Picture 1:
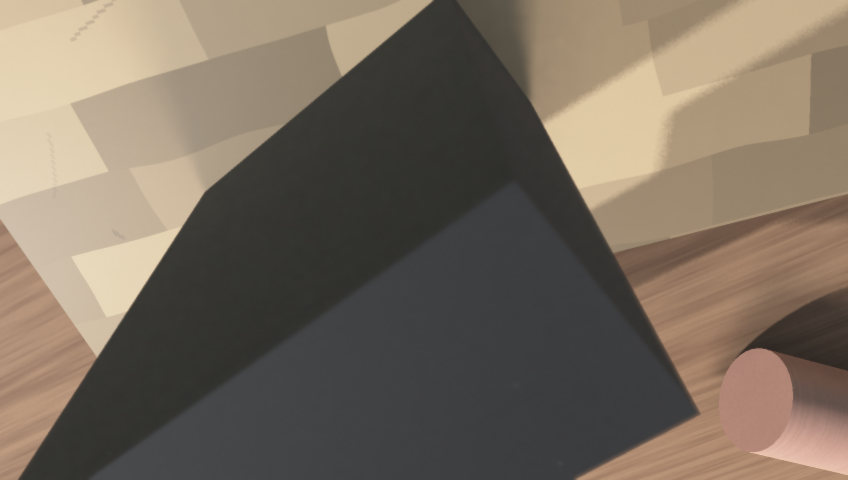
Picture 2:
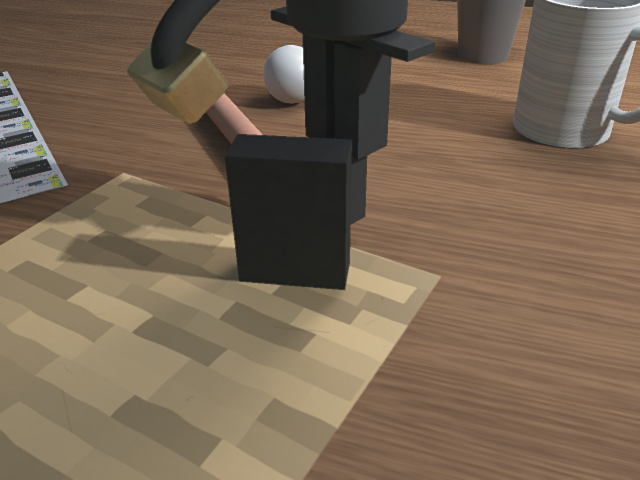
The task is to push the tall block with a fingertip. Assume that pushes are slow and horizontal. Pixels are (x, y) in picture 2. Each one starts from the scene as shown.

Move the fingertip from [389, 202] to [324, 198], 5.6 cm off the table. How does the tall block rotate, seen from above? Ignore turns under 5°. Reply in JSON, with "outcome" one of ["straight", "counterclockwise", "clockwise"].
{"outcome": "straight"}

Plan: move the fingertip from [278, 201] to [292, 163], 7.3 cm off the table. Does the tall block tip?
Yes

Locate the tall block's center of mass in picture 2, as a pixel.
[292, 214]

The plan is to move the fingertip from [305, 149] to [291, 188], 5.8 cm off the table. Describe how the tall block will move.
It starts to tip over.

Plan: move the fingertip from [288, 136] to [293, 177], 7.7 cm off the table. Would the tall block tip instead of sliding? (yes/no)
yes

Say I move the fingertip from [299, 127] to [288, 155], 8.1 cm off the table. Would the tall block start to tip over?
Yes
